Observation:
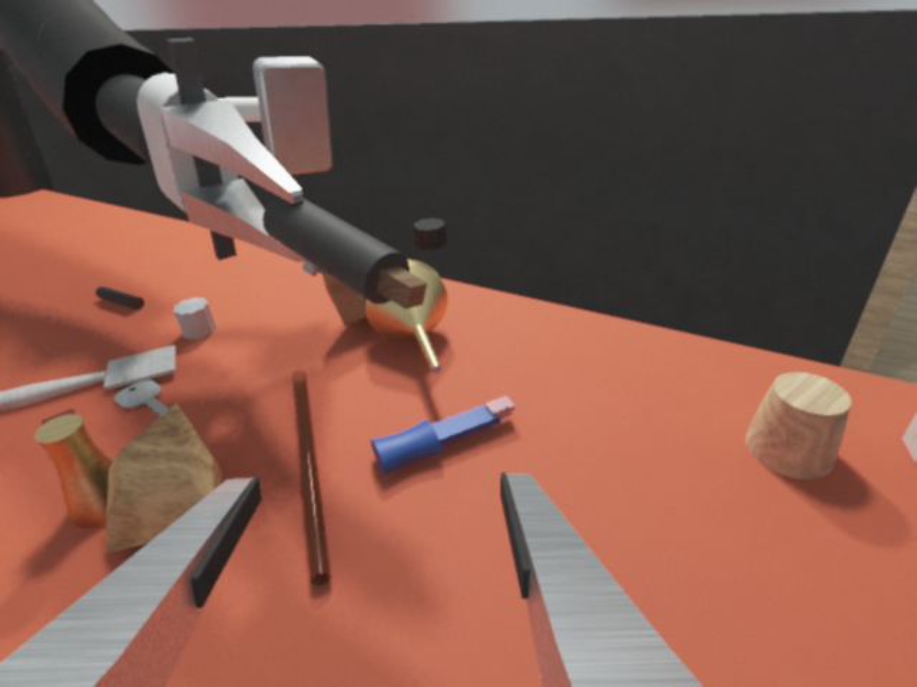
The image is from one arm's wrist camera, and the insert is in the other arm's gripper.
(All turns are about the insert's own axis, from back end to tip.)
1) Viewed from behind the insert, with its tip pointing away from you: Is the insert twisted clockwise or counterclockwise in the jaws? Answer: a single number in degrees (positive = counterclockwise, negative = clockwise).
11.8
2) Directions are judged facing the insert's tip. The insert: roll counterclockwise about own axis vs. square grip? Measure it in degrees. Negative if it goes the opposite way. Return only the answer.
-11.8
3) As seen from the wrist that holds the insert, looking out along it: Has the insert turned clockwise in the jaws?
no
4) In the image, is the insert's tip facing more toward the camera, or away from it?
toward
